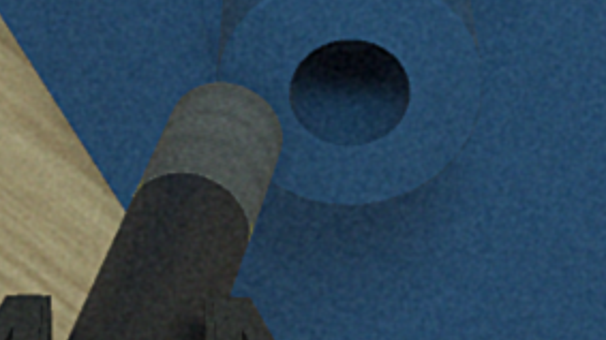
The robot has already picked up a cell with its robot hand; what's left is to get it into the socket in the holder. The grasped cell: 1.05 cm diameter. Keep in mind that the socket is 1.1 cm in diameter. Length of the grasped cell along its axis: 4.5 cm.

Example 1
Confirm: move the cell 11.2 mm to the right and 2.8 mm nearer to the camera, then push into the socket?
No. Tilt the cell's tail end 9° to the right, pivoting on its leading end. Then make that move, and guide it straight in.
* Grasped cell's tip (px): [226, 131]
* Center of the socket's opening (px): [349, 93]
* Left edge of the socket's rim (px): [289, 93]
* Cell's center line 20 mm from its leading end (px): [179, 246]
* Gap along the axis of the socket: 2.4 mm
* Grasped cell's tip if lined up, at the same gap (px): [350, 105]
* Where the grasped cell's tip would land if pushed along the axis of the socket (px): [227, 119]
